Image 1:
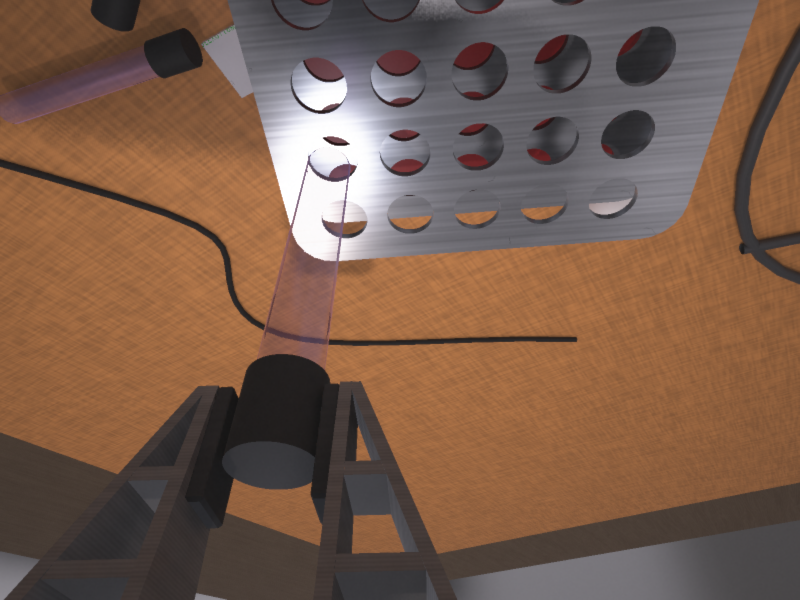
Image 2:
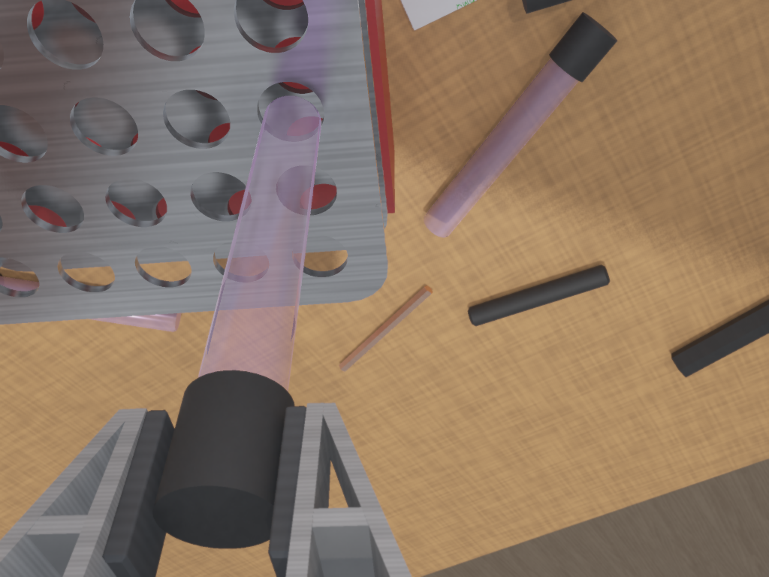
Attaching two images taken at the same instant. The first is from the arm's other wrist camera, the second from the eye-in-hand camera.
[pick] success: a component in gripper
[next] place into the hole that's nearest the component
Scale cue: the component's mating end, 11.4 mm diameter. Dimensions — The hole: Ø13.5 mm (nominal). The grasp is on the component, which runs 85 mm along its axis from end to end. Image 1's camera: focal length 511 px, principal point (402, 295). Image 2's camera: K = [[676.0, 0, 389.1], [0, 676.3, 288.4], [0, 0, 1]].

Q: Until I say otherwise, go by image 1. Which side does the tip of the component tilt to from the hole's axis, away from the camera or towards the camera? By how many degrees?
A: 0°
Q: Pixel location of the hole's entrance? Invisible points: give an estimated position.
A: (332, 159)
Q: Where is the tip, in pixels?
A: (329, 165)
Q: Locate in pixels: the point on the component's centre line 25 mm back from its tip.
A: (318, 220)
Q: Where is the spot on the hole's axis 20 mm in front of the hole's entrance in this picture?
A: (325, 200)
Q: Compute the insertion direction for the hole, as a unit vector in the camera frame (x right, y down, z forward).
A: [-0.01, -0.68, 0.73]
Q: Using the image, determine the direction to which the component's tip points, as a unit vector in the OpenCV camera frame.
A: [-0.01, -0.69, 0.73]
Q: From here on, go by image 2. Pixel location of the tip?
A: (293, 119)
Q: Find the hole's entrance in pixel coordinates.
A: (290, 112)
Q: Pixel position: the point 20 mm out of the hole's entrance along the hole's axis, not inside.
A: (279, 168)
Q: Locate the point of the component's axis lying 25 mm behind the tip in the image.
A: (279, 192)
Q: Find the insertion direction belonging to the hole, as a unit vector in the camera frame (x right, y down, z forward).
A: [-0.01, -0.69, 0.72]
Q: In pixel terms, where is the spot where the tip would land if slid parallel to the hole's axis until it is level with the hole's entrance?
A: (294, 112)
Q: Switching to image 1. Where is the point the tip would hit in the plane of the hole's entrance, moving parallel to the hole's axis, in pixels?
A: (330, 159)
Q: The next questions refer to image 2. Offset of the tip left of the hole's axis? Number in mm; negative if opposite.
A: -0.7
